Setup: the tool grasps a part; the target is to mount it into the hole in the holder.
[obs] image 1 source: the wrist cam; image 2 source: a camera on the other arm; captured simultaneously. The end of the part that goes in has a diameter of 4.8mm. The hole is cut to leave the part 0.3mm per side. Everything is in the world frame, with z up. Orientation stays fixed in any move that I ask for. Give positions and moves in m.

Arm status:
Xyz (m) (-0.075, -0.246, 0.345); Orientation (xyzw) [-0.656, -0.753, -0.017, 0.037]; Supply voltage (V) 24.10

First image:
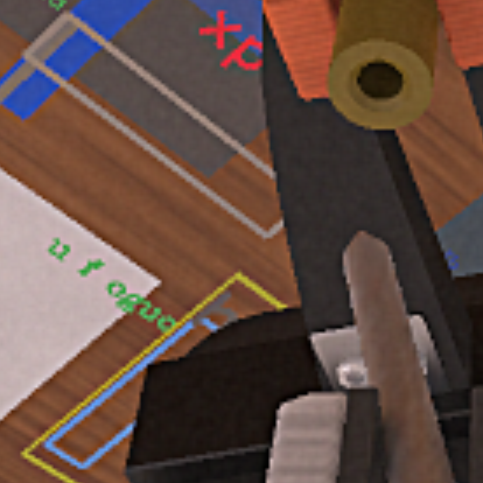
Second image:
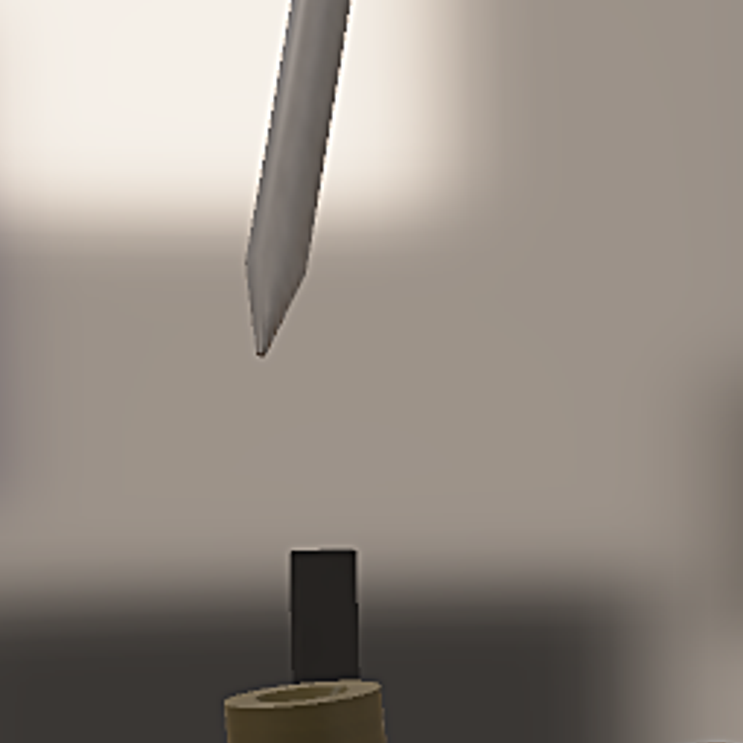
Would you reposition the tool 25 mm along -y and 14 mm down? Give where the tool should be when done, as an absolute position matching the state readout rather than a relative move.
(-0.075, -0.271, 0.331)
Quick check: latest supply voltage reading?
24.10 V
